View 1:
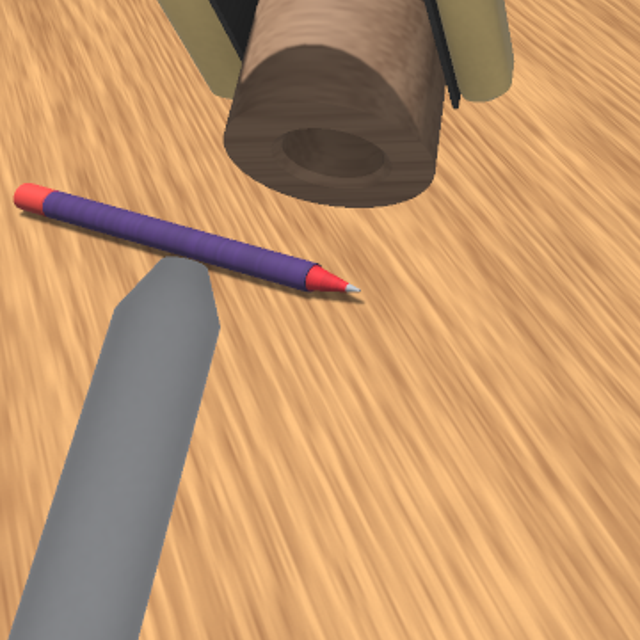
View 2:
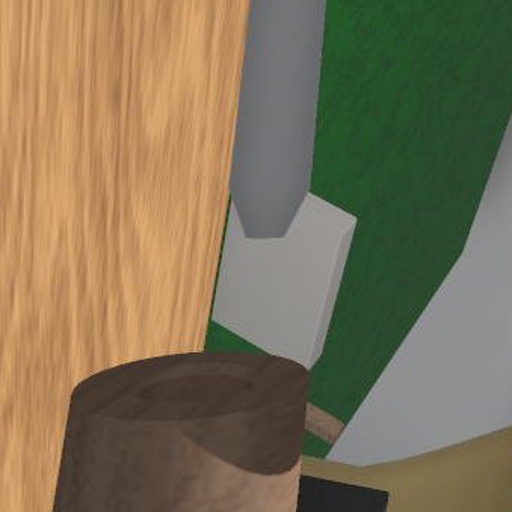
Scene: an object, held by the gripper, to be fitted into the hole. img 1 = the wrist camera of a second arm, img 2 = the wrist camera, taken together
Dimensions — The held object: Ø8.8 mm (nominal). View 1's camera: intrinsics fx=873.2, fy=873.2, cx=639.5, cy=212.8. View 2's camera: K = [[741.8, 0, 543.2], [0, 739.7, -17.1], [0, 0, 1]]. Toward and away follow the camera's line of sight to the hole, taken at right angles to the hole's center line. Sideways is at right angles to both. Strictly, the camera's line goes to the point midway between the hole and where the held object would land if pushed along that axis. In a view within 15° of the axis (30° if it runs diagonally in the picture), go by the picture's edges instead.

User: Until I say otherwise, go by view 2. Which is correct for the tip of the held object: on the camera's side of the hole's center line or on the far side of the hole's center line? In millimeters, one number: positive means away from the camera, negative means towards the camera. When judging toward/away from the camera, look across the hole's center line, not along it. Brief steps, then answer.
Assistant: View 2: tip at (265, 237), hole at (197, 381)
View 1: tip at (184, 265), hole at (332, 160)
Let g be the gap along the axis, d the offset away from view 2's camera, and s the offset to the right in view 2
s ≈ 4.7 mm
In view 2 it looks 14.0 mm out along the axis: 0.96 g + 0.27 d - 0.01 s = 14.0
In view 1 it looks -11.2 mm across the axis (right is positive): -0.7 d - 0.72 s = -11.2
Solving: g = 11.5 mm, d = 11.2 mm
Answer: 11.2
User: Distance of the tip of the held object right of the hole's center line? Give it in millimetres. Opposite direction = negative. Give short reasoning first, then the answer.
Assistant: Tip at (265, 237), hole at (197, 381)
Gap along the axis ≈ 11.4 mm
Pushed straight in, it lands at (252, 346)
Its miss has a component of 50.6 px right
Scale that way ≈ 10.66 px/mm
Offset = 50.6 / 10.66 = 4.7 mm
Answer: 4.7
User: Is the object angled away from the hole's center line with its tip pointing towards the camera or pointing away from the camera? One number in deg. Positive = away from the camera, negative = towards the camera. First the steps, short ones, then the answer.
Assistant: If it were straight, the object would be seen about 83° from end-on
It's seen about 86° from end-on
Its back end leans 86 - 83 = 3° away from the camera, so its tip points towards the camera
Answer: -3
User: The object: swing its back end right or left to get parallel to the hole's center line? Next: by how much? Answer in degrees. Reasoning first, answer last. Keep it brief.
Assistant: Tip at (265, 237)
20 mm back along its center line: (282, 61)
If it were straight, that would be at (285, 60)
The difference has a component of 3.0 px left
At about 8.88 px/mm, that's 3.0 / 8.88 = 0.3 mm
Its back end leans asin(0.3 / 20) = 1° that way, so its tip points right
Answer: Right, 1°
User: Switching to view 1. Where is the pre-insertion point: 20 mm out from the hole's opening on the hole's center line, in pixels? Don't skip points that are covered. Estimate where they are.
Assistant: (296, 351)
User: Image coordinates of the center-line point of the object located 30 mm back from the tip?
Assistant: (81, 617)
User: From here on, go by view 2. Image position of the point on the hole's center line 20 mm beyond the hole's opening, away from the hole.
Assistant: (226, 161)
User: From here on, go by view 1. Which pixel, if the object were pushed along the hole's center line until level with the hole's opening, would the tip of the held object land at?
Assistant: (211, 161)
